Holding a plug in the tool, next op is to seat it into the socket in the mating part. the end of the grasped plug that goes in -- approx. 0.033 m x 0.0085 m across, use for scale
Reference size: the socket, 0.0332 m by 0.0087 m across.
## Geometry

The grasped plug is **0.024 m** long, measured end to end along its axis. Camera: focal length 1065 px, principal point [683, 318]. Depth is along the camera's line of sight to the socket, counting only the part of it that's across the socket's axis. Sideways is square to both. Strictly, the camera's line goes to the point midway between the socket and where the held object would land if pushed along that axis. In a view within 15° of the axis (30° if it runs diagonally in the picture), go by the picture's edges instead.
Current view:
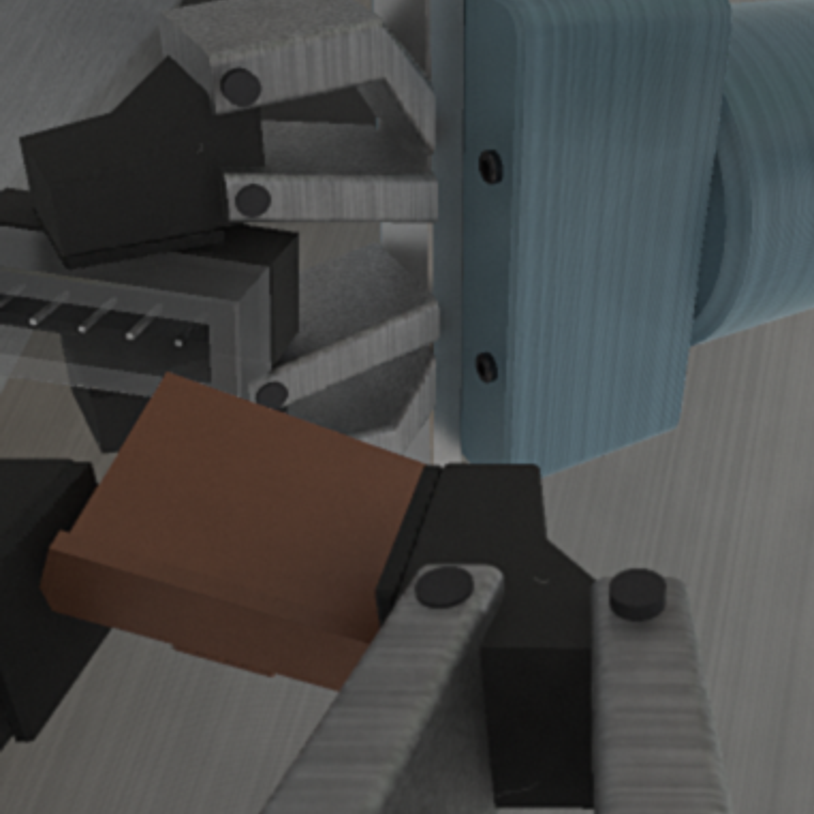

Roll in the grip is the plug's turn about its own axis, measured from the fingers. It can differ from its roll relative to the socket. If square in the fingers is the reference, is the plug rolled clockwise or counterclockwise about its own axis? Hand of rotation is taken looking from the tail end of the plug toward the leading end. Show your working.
Across its leading end, its midline runs from [159, 396] to [450, 497]
Square in the fingers, that would run from [162, 447] to [458, 450]
So it's rolled about 27° clockwise
So: Clockwise
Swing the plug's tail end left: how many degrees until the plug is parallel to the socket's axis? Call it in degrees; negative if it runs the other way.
8
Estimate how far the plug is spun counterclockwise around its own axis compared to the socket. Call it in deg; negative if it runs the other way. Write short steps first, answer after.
Across its leading end, its midline runs from [159, 396] to [450, 497]
Matched to the socket, that would run from [158, 431] to [459, 466]
So it's rolled about 19° clockwise
So: -19
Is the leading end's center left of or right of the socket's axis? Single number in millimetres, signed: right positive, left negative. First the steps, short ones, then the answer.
Leading end at [310, 449], socket at [75, 334]
Gap along the axis ≈ 17.7 mm
Pushed straight in, it lands at [356, 369]
Its miss has a component of 239.1 px right
Scale that way ≈ 8.38 px/mm
Offset = 239.1 / 8.38 = 28.5 mm
So: 28.5
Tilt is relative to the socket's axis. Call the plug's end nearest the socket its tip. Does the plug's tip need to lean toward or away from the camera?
It needs to lean away from the camera.
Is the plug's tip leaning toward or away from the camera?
It's leaning toward the camera.
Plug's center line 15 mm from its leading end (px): [268, 554]
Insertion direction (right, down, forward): [0.02, -0.46, 0.89]
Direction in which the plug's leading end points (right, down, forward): [0.01, -0.61, 0.79]
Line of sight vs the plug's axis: 48°
